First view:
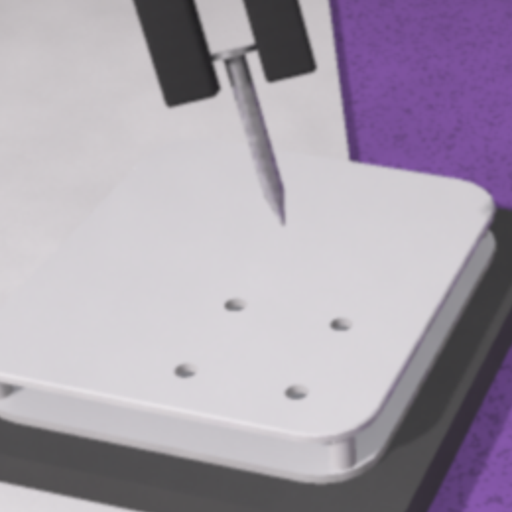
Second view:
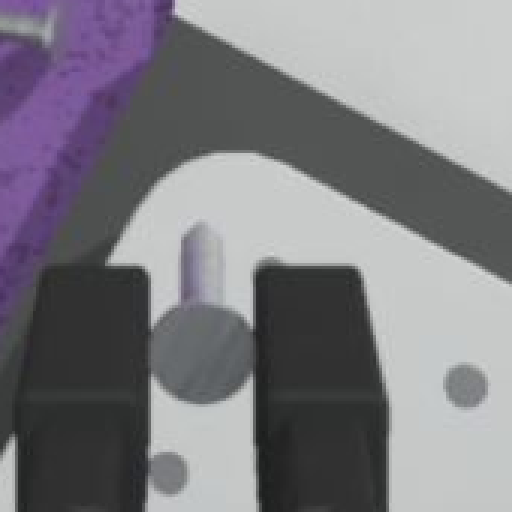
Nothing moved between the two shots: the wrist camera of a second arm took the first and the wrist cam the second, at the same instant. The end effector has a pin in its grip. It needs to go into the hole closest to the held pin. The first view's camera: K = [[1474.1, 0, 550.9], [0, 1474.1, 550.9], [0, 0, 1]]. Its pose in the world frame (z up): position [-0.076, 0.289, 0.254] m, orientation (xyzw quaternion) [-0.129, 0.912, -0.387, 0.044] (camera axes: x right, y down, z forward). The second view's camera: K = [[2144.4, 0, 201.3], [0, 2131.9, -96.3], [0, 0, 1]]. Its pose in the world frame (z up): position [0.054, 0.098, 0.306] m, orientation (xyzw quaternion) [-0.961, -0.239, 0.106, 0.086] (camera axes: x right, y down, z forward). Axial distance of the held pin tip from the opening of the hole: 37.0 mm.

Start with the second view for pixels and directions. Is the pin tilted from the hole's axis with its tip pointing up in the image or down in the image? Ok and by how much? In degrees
23.9° up
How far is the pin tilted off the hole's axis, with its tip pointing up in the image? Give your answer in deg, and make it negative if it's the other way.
23.9
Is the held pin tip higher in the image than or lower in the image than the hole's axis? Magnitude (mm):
3 mm higher
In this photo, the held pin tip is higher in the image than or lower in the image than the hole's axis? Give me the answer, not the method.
higher
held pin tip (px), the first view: (283, 225)
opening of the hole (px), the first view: (296, 392)
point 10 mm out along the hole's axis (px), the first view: (291, 348)
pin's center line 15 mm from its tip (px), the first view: (256, 134)
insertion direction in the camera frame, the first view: [-0.02, 0.72, 0.70]
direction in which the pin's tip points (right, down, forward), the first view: [0.22, 0.90, 0.37]
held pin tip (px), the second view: (201, 223)
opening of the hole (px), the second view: (271, 279)
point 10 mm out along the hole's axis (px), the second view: (257, 274)
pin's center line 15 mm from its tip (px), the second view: (201, 287)
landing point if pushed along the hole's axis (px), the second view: (260, 248)
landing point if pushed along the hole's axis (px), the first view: (305, 401)
